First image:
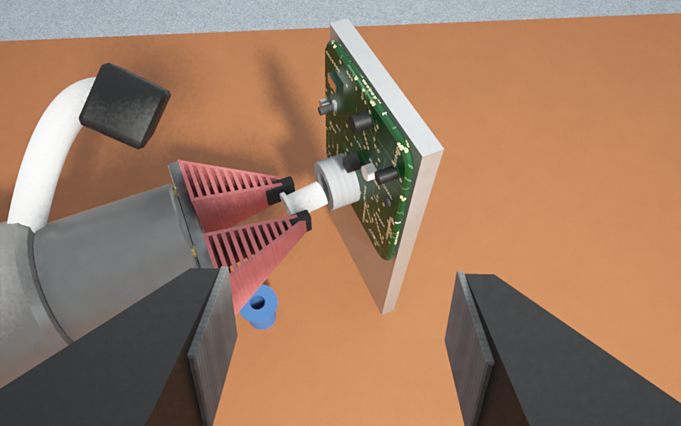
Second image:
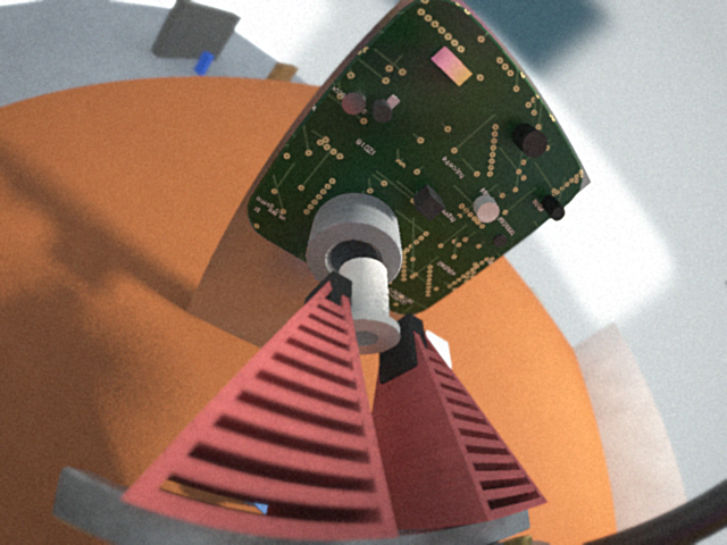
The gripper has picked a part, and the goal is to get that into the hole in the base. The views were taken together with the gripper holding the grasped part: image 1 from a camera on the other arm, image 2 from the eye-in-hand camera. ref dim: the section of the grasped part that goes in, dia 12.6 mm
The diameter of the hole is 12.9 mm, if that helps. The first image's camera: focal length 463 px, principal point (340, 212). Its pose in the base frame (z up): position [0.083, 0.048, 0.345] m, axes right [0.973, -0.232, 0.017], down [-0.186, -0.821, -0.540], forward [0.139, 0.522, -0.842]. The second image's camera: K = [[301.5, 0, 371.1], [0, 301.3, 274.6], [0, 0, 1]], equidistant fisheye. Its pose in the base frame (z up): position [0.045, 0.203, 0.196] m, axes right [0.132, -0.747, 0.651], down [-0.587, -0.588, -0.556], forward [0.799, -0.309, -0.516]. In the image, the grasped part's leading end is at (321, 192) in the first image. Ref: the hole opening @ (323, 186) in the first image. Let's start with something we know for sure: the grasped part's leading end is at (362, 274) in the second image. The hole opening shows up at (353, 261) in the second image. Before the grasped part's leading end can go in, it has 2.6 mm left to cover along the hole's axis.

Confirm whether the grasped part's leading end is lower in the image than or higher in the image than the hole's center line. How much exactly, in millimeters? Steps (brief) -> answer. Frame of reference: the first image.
Leading end at (321, 192), hole at (323, 186)
Gap along the axis ≈ 2.6 mm
Pushed straight in, it lands at (326, 191)
Its miss has a component of 5.2 px down in the image
Scale that way ≈ 1.97 px/mm
Offset = 5.2 / 1.97 = 2.6 mm
=> Lower, 2.6 mm
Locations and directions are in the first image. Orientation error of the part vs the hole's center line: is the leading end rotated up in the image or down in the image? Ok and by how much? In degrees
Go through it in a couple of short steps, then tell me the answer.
Leading end at (321, 192)
10 mm back along its center line: (303, 201)
If it were straight, that would be at (303, 199)
The difference has a component of 2.2 px down in the image
At about 2.0 px/mm, that's 2.2 / 2.0 = 1.1 mm
Its rear end leans asin(1.1 / 10) = 6° that way, so its leading end points up in the image
=> Up, 6°
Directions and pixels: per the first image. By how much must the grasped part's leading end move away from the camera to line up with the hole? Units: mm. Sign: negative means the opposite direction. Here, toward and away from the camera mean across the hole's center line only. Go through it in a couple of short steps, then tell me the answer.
The first image: leading end at (321, 192), hole at (323, 186)
The second image: leading end at (362, 274), hole at (353, 261)
Let g be the gap along the axis, d the offset away from the first image's camera, and s the offset downward in the first image
s ≈ 2.6 mm
In the first image it looks 2.1 mm out along the axis: 0.98 g + 0.22 d = 2.1
In the second image it looks 2.6 mm across the axis (right is positive): -0.94 d + 0.35 s = 2.6
Solving: g = 2.5 mm, d = -1.8 mm
=> 1.8
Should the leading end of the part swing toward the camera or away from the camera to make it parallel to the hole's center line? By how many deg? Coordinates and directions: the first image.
Away, 2°
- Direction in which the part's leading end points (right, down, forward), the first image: [0.88, -0.44, 0.20]
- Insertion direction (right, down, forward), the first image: [0.91, -0.34, 0.23]
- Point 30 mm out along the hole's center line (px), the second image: (349, 361)
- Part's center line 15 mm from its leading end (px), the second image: (362, 323)
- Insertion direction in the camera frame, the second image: [-0.01, -0.69, 0.73]
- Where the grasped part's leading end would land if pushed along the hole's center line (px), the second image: (363, 267)
